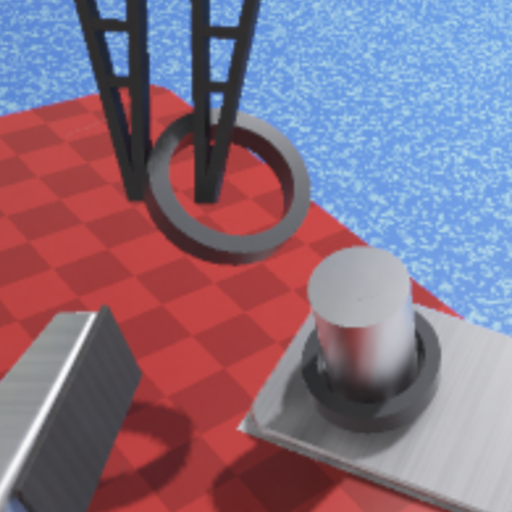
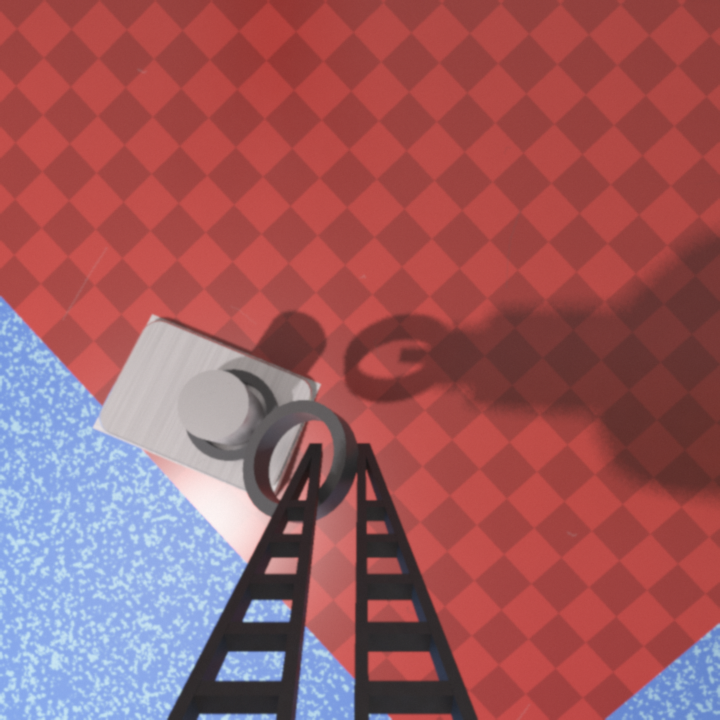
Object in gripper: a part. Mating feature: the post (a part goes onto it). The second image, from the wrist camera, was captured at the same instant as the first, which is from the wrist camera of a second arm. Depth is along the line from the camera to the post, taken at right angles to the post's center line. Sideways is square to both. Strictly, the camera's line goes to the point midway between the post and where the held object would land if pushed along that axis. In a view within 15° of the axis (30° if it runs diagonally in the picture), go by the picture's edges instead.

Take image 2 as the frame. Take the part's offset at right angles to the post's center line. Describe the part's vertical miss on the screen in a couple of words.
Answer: Too far down
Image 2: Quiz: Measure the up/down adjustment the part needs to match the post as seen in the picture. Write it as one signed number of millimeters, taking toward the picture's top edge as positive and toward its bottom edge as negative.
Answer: +20 mm
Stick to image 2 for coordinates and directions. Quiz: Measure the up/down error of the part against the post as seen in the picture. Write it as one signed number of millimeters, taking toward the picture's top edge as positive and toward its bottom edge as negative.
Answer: -20 mm
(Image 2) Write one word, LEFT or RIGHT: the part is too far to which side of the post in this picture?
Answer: RIGHT
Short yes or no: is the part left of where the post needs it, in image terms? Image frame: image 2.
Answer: No
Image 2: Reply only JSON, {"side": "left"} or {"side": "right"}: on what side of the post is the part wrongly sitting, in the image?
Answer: {"side": "right"}
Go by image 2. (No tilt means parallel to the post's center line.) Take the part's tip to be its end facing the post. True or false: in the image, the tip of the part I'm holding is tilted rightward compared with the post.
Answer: True
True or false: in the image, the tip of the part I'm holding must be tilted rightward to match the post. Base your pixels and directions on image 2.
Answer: False
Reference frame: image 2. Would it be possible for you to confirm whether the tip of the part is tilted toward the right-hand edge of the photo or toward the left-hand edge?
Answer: It is tilted toward the right-hand edge.
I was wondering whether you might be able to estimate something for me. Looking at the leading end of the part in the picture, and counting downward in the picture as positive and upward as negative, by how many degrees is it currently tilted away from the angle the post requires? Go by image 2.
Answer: +12°
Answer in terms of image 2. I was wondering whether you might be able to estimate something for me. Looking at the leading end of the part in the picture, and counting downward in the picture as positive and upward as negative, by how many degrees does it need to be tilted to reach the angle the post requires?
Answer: -12°
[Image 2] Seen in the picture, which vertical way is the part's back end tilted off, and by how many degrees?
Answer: Up, 12°
